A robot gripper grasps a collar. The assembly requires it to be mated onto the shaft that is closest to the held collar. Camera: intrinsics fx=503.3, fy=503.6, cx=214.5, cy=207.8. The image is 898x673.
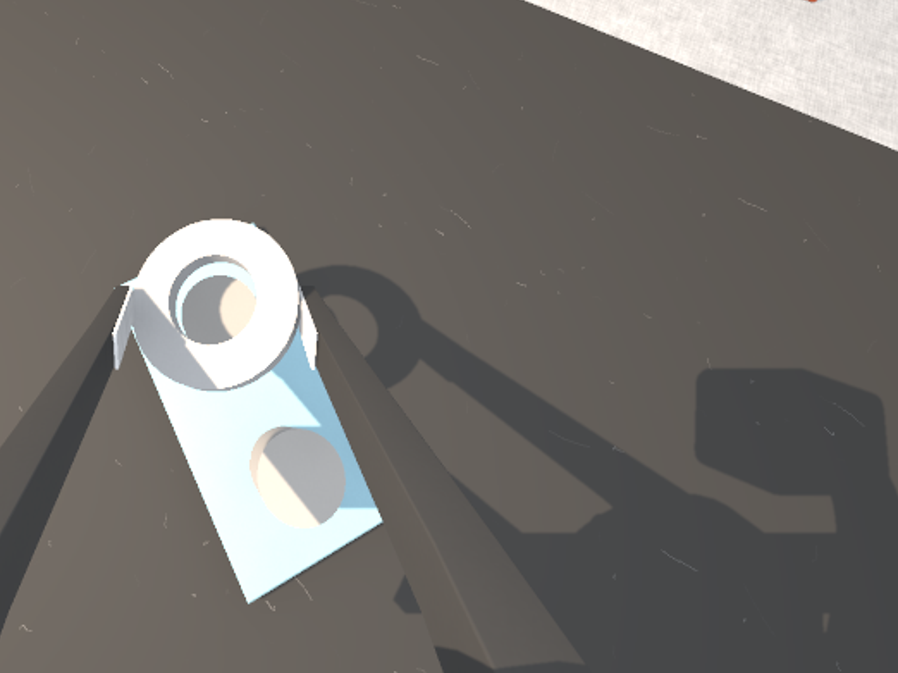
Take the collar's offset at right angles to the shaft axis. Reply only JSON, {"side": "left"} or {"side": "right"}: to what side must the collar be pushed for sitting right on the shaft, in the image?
{"side": "right"}
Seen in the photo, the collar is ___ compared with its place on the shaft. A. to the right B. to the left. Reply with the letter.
B
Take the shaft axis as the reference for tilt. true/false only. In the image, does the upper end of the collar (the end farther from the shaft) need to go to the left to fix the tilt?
false
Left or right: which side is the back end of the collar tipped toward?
Left
